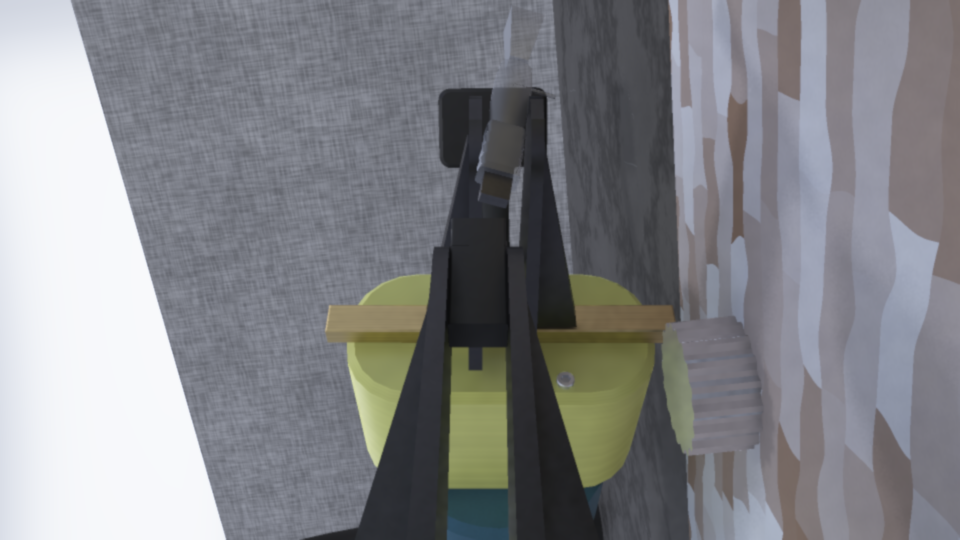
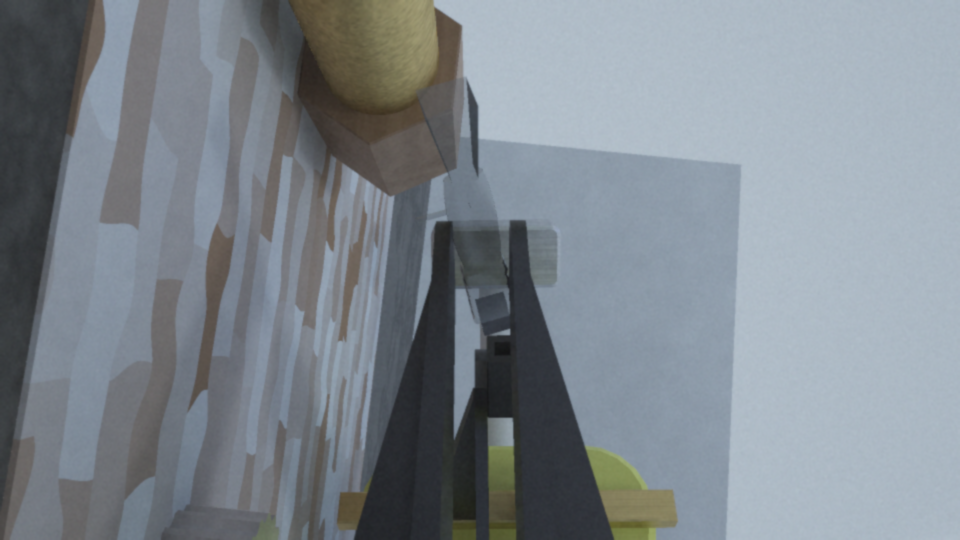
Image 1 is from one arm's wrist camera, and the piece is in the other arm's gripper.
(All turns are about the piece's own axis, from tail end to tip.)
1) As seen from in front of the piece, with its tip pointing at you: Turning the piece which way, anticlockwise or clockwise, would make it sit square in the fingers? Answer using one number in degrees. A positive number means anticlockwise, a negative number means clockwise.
14
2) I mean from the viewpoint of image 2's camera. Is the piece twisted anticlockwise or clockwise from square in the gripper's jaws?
Anticlockwise
